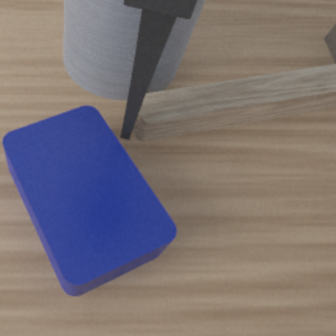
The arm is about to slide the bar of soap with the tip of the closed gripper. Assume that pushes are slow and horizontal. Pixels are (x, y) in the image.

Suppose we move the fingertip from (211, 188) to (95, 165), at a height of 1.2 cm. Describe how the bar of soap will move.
It slides, and turns counterclockwise by about 15° (seen from above).
